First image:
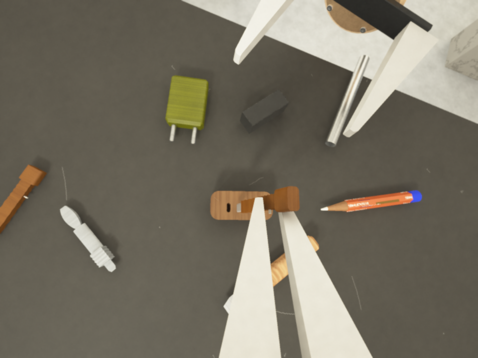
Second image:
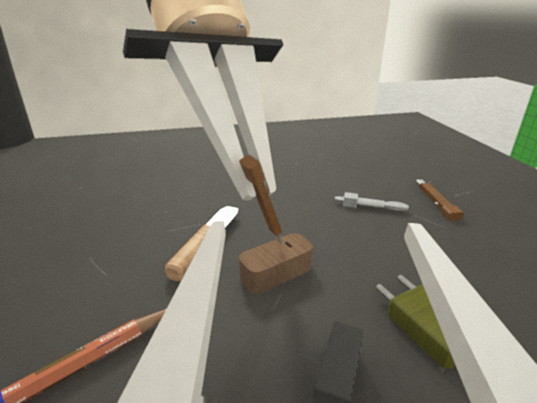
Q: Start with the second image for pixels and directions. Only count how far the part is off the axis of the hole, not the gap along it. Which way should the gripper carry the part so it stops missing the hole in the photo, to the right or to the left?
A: It should carry it to the right.
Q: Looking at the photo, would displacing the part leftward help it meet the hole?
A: No
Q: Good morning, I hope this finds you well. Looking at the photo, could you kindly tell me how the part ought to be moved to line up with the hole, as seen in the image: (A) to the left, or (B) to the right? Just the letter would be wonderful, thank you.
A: B
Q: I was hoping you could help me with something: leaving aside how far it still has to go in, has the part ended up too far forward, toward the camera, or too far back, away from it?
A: forward
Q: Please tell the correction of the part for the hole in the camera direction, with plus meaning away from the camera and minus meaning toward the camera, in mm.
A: +4 mm
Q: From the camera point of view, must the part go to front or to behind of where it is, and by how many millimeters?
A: To behind, 4 mm
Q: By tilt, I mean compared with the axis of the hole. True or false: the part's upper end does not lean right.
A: true
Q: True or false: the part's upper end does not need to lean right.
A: false
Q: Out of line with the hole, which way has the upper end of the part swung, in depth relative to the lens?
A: Toward the lens
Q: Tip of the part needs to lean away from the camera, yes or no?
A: No
